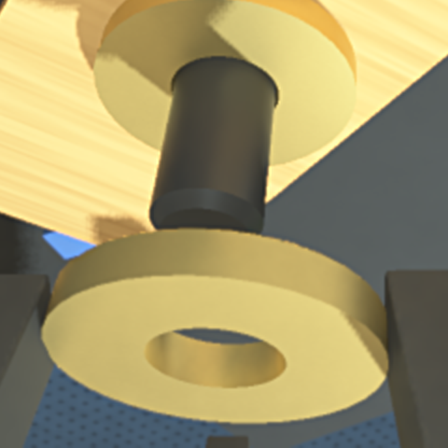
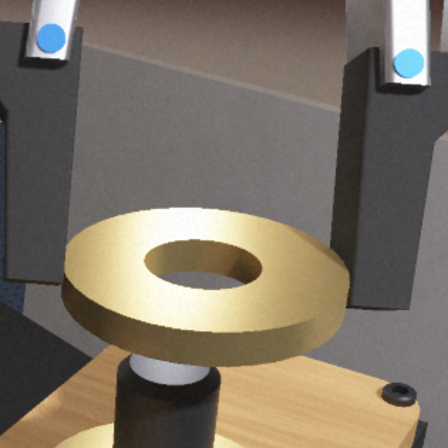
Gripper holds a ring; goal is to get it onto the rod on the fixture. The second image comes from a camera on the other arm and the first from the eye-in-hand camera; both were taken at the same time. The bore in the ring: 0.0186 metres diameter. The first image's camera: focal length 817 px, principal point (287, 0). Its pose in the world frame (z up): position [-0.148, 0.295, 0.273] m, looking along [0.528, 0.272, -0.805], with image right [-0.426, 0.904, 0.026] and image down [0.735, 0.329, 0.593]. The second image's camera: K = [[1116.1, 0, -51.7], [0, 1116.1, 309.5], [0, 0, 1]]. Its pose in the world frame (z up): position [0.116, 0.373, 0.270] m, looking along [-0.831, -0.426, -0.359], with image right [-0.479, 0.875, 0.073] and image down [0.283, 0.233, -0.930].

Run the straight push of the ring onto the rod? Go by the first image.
Not yet. Shift the ring 3.8 mm left and 1.1 mm away from the camera. Then push it straight on.
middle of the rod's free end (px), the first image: (204, 232)
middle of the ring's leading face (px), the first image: (220, 314)
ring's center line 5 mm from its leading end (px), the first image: (216, 352)
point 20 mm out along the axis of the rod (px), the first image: (183, 372)
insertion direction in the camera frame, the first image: [0.06, -0.69, 0.72]
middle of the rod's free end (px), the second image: (169, 363)
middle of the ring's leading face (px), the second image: (199, 296)
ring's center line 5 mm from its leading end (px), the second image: (201, 269)
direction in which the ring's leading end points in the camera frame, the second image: [0.02, 0.88, 0.47]
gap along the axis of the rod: 12.4 mm
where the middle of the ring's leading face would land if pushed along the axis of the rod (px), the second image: (192, 362)
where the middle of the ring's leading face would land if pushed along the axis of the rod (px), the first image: (230, 232)
